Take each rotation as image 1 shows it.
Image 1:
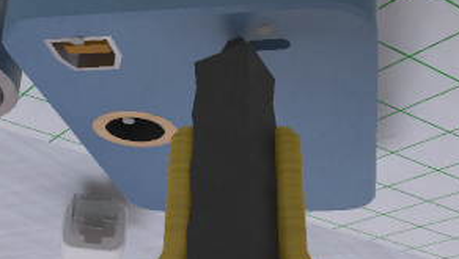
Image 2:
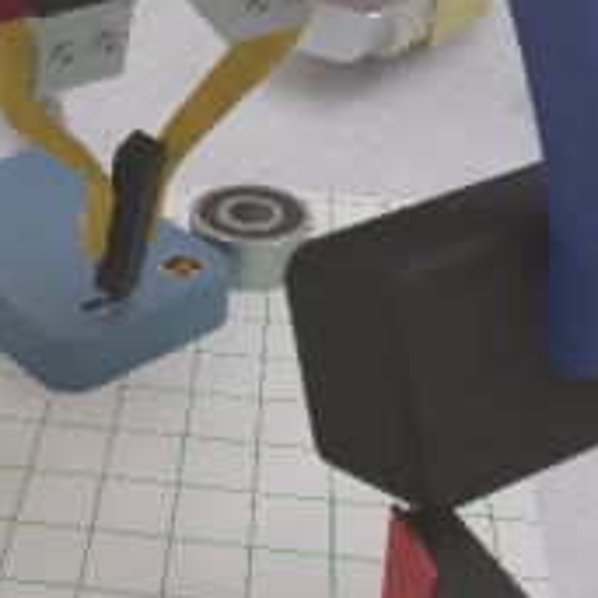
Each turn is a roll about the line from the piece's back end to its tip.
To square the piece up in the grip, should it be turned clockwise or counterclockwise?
clockwise
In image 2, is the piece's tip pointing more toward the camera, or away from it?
away
